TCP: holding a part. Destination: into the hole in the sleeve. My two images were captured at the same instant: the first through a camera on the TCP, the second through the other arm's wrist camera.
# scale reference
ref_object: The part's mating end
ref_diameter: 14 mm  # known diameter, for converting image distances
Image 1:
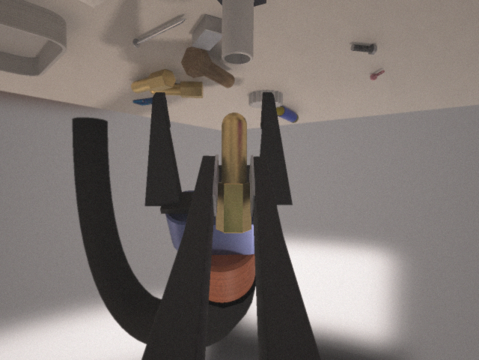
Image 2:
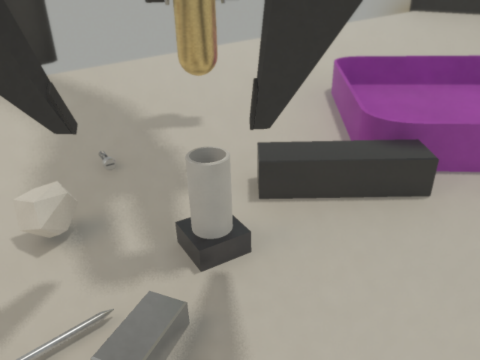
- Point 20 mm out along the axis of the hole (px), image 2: [204, 104]
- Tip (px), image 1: [234, 112]
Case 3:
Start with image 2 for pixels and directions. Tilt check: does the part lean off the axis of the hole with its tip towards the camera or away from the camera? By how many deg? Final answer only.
0°
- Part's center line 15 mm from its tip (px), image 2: [196, 30]
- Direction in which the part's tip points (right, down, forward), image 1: [0.01, -1.00, -0.04]
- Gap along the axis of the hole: 30 mm
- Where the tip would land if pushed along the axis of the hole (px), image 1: [235, 56]
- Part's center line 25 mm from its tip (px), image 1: [234, 158]
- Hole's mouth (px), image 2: [207, 154]
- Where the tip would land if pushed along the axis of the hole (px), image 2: [204, 152]
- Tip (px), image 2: [199, 75]
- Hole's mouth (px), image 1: [237, 59]
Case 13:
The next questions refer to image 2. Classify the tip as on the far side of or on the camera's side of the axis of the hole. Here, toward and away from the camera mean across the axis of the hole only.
Far side
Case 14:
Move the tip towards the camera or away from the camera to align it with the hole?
Towards
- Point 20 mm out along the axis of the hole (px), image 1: [237, 95]
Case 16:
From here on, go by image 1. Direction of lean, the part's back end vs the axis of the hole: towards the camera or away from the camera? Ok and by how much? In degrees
0°
